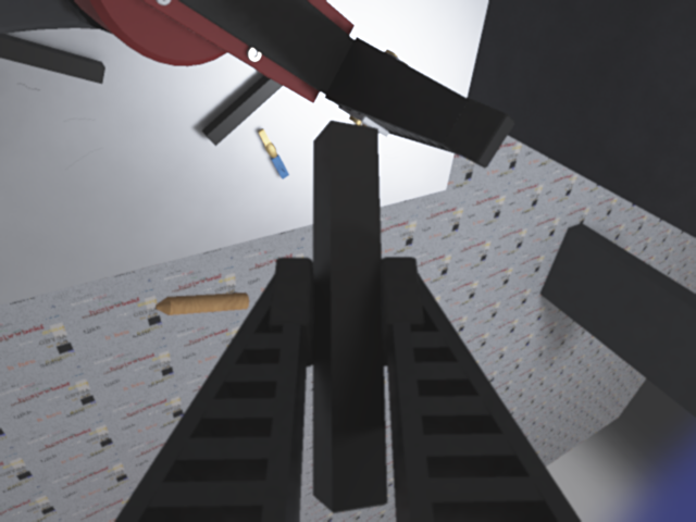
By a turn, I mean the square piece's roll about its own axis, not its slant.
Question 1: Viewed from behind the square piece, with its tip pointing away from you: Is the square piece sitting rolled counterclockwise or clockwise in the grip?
Clockwise

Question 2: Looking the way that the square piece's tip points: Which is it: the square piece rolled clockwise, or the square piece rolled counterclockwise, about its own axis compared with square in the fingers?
Clockwise

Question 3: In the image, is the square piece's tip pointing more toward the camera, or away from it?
Away

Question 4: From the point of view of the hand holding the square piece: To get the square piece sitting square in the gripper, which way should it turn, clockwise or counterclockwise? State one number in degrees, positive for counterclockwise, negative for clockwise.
+23
